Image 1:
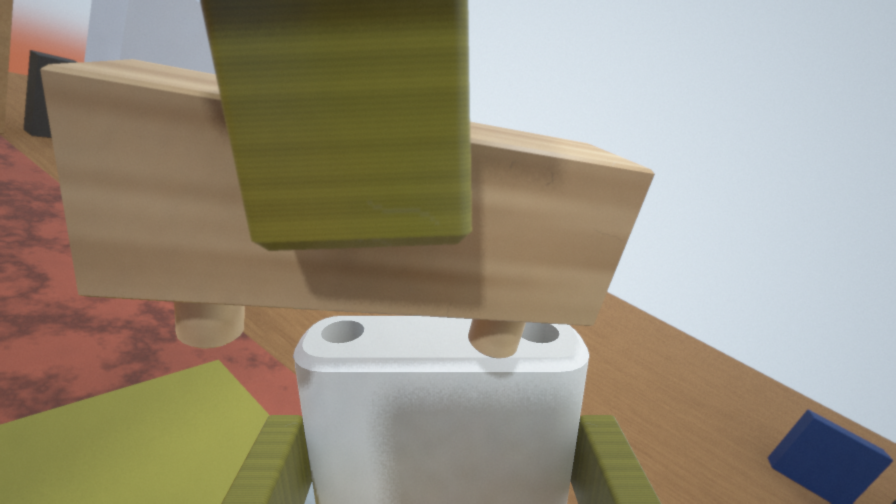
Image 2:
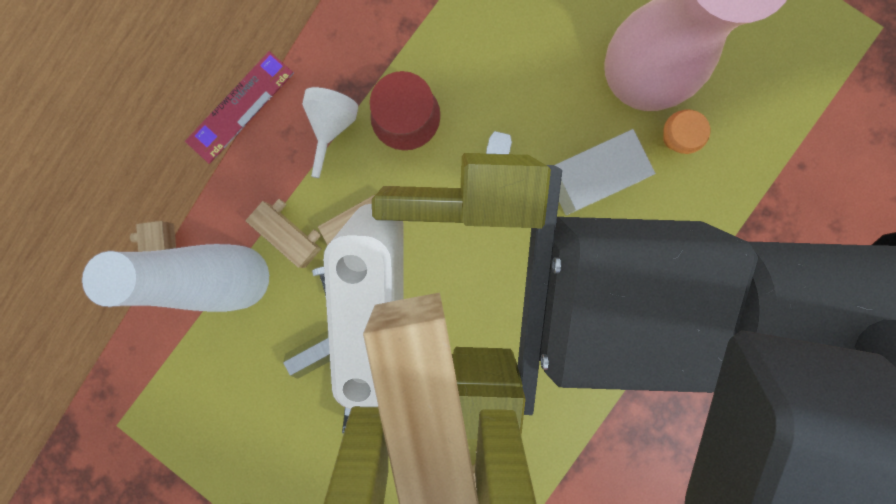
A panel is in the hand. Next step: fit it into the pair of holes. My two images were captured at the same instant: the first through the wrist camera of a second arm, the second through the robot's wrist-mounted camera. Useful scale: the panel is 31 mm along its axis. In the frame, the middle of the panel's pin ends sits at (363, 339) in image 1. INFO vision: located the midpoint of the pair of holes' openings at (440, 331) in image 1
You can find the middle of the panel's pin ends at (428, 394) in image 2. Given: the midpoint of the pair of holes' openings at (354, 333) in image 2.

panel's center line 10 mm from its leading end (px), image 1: (372, 277)
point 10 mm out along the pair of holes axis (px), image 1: (440, 286)
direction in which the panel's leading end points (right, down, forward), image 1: [-0.19, 0.90, 0.39]
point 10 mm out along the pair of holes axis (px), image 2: (346, 352)
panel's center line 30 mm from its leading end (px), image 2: (431, 466)
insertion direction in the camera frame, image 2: [0.00, -0.32, 0.95]
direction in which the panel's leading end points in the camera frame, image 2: [-0.05, -0.13, 0.99]
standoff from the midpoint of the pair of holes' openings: 12 mm
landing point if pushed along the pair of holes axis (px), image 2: (429, 367)
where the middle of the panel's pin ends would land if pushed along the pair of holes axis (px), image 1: (368, 408)
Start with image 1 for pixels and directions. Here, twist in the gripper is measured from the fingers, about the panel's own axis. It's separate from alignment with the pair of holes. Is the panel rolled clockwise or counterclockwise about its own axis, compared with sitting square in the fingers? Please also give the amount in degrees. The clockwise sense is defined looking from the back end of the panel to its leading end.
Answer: counterclockwise, 12 degrees
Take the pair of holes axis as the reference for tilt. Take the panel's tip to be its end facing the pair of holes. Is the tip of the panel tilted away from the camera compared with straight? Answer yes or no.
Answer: yes
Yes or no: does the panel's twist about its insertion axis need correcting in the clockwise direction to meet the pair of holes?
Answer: Yes
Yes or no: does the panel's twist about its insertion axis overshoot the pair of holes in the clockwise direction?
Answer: No
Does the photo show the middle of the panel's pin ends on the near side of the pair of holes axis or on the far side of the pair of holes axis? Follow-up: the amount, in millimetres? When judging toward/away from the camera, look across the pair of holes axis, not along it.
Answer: near side, 21 mm
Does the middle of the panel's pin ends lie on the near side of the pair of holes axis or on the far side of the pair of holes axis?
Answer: near side
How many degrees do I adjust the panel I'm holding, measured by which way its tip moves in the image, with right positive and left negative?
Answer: 11°
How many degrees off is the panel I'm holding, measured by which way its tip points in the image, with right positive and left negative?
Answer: -11°
